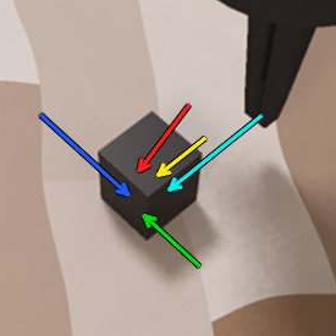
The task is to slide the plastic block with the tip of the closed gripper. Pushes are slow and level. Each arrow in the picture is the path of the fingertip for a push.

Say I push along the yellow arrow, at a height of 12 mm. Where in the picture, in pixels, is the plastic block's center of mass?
(149, 176)

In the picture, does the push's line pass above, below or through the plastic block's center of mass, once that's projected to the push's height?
Through it

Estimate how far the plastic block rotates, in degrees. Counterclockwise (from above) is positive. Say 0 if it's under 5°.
0
